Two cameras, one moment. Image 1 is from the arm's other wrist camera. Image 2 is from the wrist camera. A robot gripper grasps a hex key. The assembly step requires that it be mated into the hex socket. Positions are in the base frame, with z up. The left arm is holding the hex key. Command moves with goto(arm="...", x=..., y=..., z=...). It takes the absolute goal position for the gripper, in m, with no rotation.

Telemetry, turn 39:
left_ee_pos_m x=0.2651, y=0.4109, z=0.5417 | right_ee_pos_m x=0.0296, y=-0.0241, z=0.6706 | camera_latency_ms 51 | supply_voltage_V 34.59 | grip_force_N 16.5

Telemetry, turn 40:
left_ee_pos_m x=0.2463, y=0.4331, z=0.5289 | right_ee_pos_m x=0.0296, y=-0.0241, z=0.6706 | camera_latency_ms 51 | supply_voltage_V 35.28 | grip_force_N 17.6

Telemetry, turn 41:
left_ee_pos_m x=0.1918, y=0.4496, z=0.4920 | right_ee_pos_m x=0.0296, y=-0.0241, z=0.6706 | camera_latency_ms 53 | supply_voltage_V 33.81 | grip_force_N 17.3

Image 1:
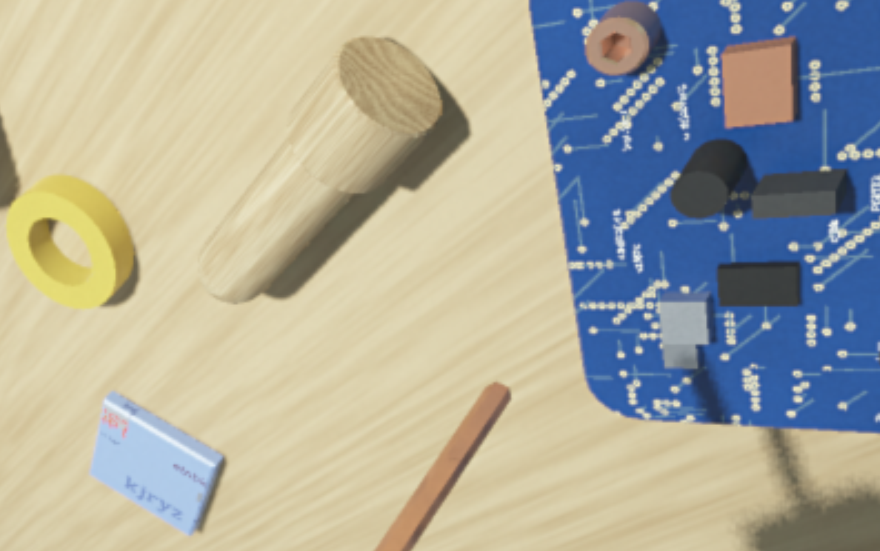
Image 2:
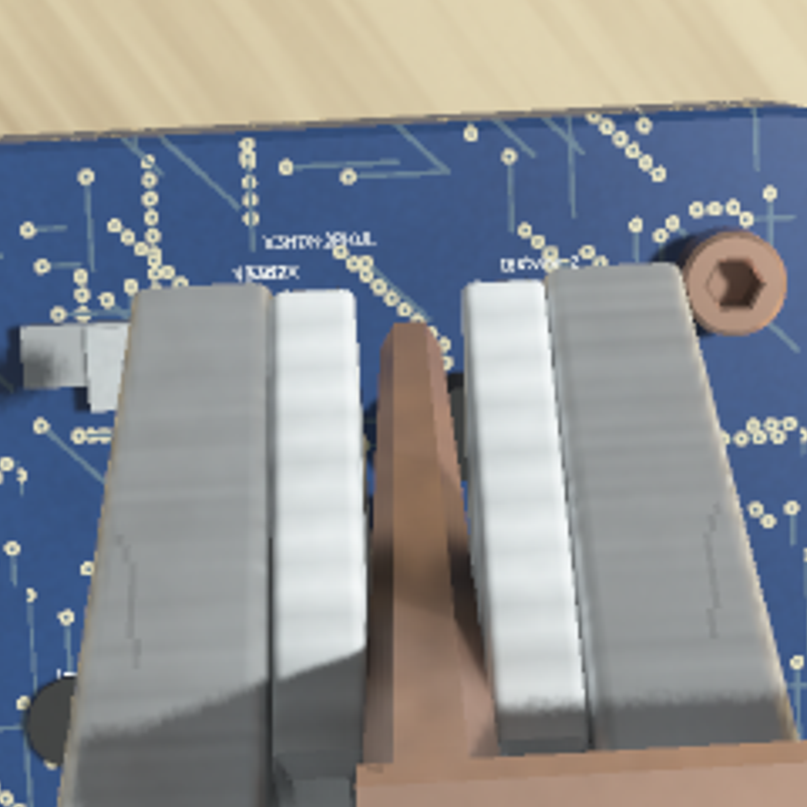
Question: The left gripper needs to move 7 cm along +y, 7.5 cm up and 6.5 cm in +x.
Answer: goto(arm="left", x=0.2568, y=0.5196, z=0.5670)
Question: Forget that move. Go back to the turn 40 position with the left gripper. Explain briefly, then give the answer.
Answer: Now at x=0.1918, y=0.4496, z=0.4920
Move by x=0.0545, y=-0.0165, z=0.0369
x: 0.1918 + 0.0545 = 0.2463
y: 0.4496 - 0.0165 = 0.4331
z: 0.4920 + 0.0369 = 0.5289
Final answer: goto(arm="left", x=0.2463, y=0.4331, z=0.5289)
